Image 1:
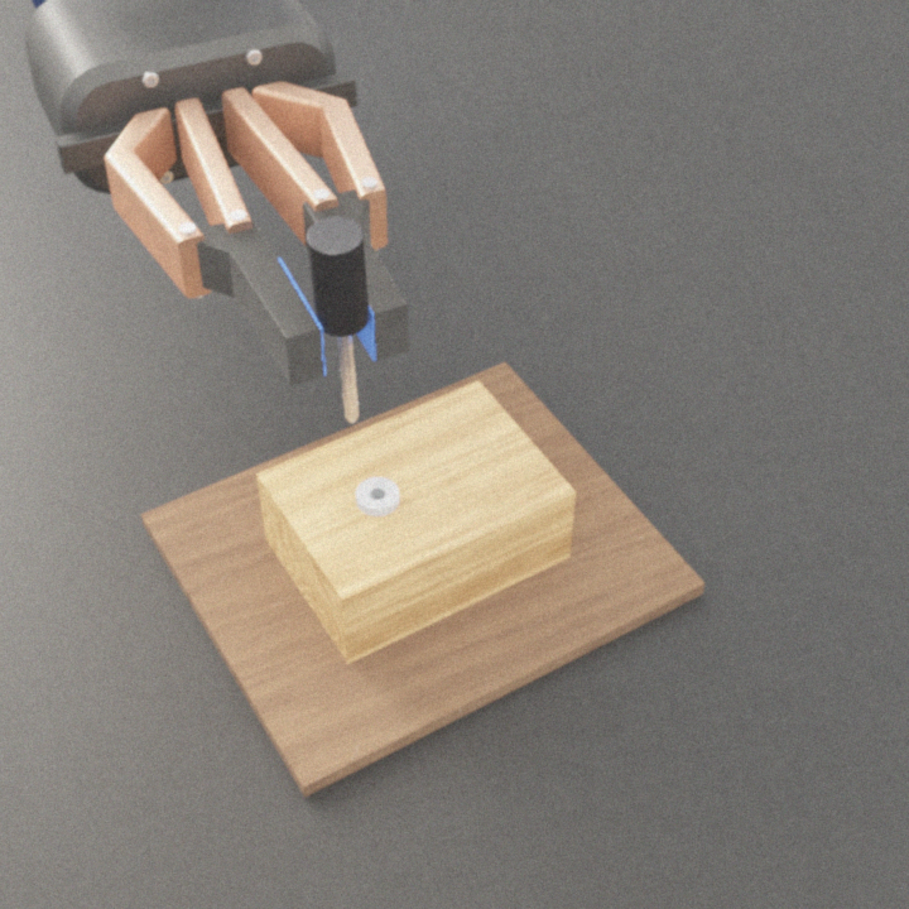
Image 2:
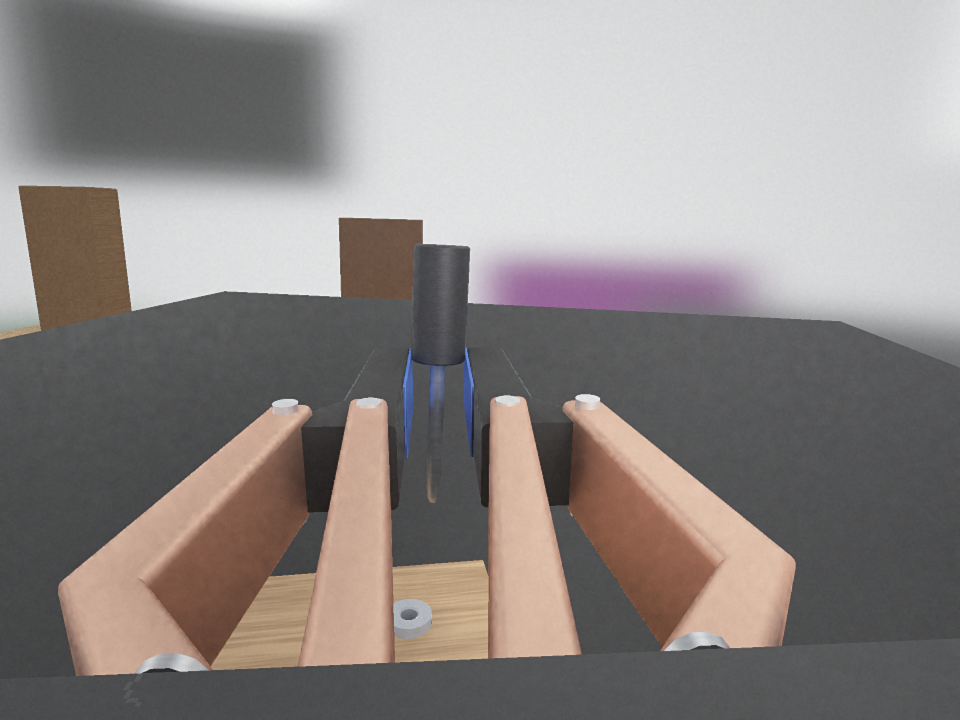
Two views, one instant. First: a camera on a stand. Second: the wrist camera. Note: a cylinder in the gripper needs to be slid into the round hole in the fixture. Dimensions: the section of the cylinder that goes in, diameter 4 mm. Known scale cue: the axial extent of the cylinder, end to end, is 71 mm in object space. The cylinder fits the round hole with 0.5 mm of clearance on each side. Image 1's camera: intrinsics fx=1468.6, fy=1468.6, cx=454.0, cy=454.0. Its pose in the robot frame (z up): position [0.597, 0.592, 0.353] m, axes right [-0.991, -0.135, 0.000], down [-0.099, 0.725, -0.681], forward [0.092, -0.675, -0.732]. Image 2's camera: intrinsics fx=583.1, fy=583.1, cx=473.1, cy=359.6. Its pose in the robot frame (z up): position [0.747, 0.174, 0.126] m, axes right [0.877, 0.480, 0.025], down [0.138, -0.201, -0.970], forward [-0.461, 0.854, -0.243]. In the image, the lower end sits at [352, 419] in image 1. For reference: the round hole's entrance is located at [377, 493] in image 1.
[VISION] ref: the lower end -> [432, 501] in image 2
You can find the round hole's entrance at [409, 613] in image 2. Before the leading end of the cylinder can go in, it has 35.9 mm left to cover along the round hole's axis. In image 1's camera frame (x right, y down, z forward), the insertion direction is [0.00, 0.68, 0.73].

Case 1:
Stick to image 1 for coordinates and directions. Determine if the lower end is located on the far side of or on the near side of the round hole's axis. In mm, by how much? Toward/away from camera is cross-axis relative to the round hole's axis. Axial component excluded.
near side, 2.8 mm
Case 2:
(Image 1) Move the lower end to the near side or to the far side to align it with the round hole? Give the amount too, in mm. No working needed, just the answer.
far side, 2.8 mm
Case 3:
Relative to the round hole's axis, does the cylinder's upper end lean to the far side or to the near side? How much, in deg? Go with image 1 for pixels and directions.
near side, 2°
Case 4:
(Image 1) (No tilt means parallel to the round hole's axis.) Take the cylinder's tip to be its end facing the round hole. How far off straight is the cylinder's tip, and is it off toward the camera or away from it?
2°, away from the camera
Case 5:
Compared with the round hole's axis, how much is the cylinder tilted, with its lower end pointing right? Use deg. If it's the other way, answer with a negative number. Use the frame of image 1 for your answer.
1
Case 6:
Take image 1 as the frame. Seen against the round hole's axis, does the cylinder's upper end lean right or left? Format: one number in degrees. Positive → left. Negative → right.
1
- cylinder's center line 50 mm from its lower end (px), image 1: [340, 293]
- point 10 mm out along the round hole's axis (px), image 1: [376, 471]
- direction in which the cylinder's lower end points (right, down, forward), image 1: [0.01, 0.65, 0.76]
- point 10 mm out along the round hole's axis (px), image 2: [409, 583]
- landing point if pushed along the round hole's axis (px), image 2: [431, 611]
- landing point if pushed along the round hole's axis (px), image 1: [358, 501]
